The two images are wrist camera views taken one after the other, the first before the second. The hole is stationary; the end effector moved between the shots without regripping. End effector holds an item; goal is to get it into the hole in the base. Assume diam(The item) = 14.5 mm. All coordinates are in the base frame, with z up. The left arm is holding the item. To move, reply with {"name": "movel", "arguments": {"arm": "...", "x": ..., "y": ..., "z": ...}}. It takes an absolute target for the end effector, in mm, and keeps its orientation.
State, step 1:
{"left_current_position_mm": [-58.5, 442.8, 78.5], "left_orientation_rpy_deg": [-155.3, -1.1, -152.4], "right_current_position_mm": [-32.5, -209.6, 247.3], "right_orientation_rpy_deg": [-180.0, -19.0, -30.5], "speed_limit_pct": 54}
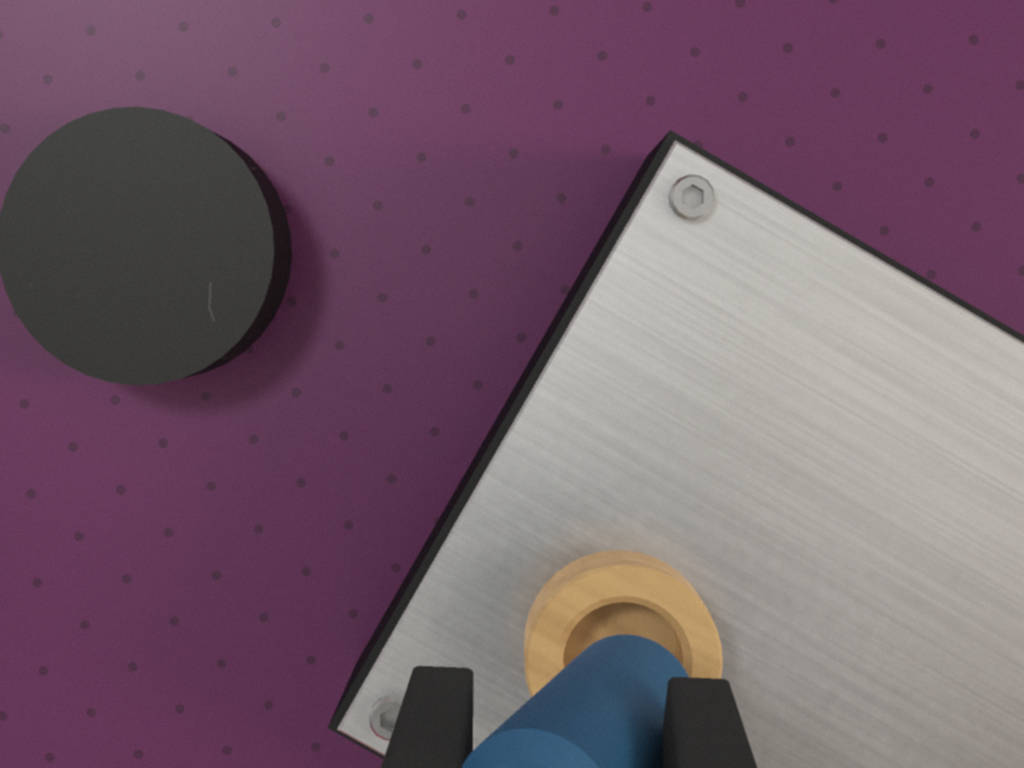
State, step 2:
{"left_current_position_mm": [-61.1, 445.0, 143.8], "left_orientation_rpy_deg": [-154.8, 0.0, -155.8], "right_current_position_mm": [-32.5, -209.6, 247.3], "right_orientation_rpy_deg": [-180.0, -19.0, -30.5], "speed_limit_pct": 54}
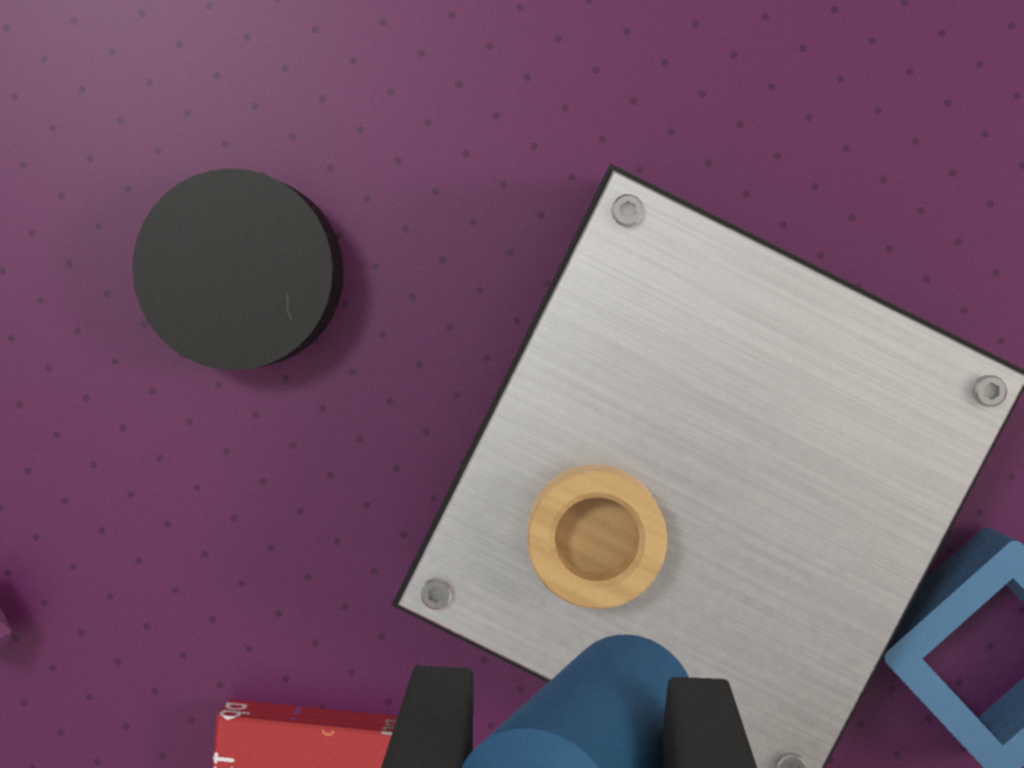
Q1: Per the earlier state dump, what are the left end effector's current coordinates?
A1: [-61.1, 445.0, 143.8]

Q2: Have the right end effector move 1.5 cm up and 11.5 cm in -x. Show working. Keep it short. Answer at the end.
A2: Now at [-32.5, -209.6, 247.3]
Move by [-115.0, 0.0, 15.0]
x: -32.5 - 115.0 = -147.5
y: -209.6 + 0.0 = -209.6
z: 247.3 + 15.0 = 262.3
So: {"name": "movel", "arguments": {"arm": "right", "x": -147.5, "y": -209.6, "z": 262.3}}

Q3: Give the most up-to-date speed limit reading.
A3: 54%

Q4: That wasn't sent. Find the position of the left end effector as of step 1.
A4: [-58.5, 442.8, 78.5]
